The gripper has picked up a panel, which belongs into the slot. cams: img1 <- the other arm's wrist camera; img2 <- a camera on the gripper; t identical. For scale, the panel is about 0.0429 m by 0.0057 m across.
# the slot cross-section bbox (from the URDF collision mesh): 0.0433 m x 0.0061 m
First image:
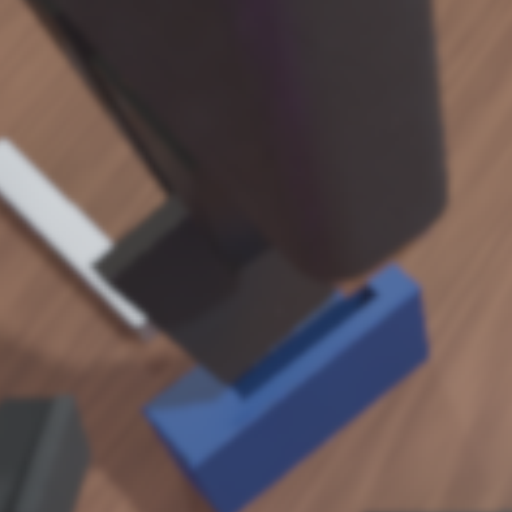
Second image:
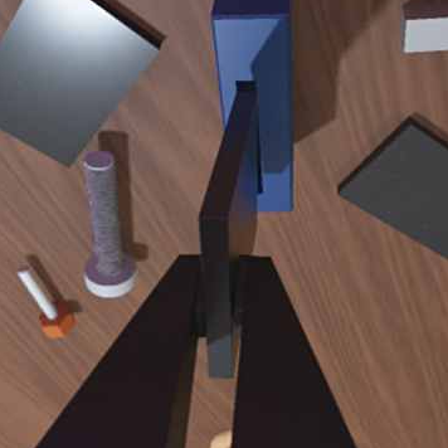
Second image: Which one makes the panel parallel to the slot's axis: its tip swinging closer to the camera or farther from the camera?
closer
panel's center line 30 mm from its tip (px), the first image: [248, 274]
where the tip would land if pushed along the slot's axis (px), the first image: [297, 344]
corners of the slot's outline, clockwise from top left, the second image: [235, 80], [255, 80], [263, 194], [245, 194]
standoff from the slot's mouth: 13 mm
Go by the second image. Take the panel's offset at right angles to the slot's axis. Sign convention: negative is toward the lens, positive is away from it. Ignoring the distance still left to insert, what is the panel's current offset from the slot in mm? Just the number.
-2
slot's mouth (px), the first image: [305, 339]
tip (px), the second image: [247, 161]
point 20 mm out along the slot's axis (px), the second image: [246, 182]
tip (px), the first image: [289, 320]
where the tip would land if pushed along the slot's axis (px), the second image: [250, 135]
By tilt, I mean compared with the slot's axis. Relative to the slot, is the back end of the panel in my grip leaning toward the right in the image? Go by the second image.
No
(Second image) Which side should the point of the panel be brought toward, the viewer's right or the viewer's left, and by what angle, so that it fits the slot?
The viewer's left, 3°
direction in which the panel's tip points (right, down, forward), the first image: [0.15, 0.28, 0.95]
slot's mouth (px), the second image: [250, 141]
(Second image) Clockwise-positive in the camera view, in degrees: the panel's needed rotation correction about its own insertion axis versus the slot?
-2°
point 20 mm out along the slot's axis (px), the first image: [292, 300]
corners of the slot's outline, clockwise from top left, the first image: [228, 385], [364, 279], [380, 295], [243, 402]
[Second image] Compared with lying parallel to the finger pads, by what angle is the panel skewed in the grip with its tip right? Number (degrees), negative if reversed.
2
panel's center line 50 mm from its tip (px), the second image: [227, 256]
